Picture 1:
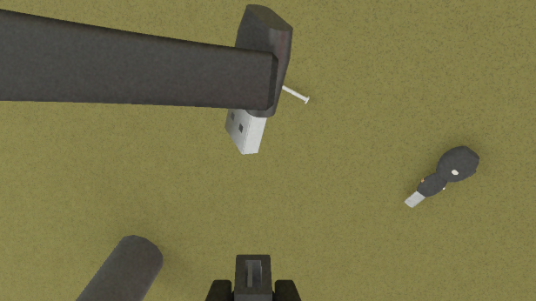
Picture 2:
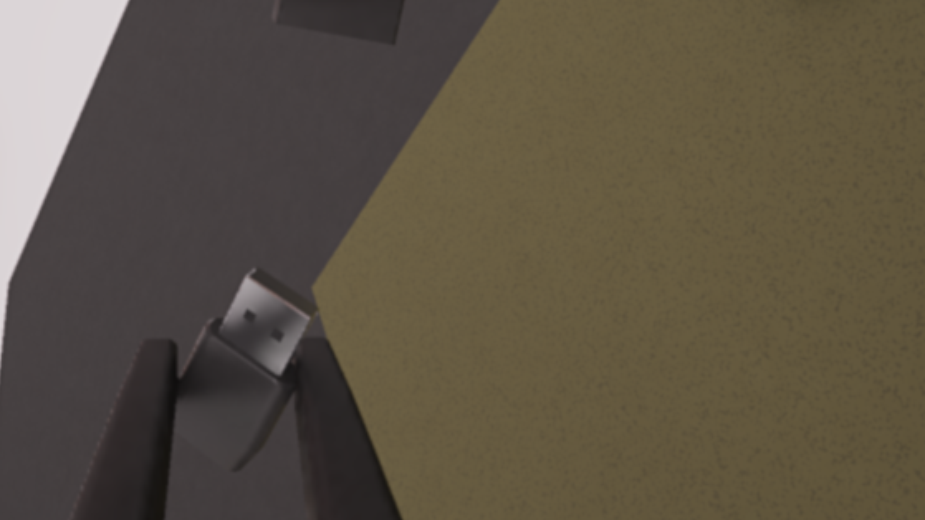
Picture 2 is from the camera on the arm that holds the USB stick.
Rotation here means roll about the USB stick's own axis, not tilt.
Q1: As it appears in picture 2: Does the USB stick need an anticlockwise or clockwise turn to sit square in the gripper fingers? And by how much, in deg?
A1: 28° anticlockwise

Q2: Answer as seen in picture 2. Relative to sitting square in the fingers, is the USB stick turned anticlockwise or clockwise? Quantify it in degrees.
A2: 28° clockwise

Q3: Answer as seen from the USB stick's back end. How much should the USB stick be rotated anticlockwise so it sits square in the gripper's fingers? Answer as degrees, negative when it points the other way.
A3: -28

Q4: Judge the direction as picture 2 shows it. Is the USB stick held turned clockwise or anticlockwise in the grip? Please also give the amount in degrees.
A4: 28° clockwise
